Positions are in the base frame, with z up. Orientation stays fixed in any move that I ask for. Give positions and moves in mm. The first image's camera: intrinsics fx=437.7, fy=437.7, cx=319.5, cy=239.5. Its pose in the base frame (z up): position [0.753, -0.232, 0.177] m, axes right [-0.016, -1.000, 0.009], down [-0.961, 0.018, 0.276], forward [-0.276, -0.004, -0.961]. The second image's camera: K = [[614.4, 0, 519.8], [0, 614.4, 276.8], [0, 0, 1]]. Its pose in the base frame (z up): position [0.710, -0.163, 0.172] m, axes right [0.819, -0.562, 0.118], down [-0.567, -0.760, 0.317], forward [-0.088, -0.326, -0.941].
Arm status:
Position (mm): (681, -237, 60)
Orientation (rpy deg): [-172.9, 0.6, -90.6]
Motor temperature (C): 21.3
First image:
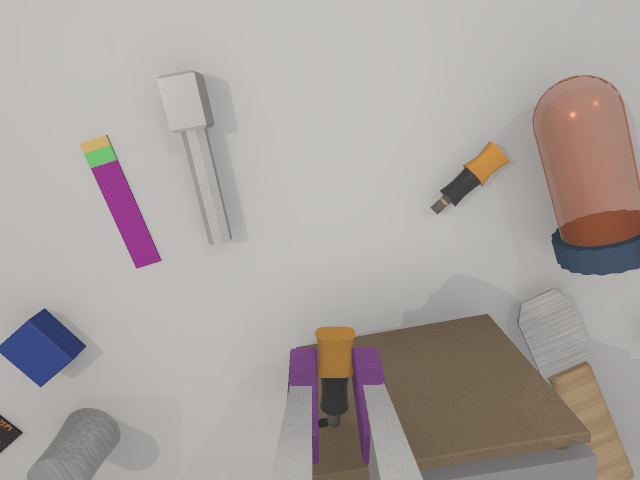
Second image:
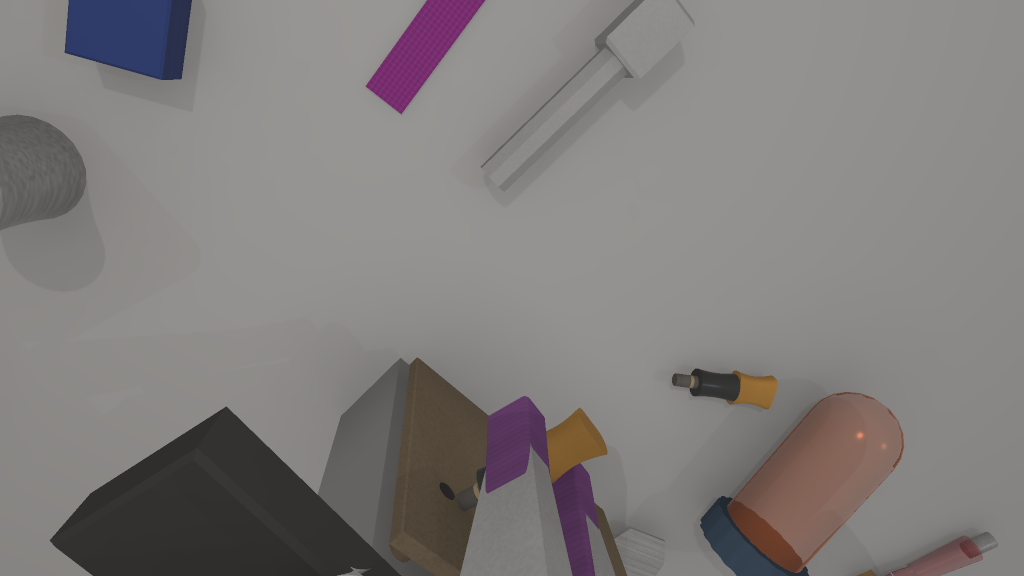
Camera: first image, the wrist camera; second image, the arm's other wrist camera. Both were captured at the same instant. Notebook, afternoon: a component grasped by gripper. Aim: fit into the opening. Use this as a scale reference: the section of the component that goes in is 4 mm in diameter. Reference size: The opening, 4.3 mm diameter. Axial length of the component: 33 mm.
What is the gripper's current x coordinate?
681 mm
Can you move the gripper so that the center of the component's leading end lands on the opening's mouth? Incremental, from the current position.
(-1, 3, -2)
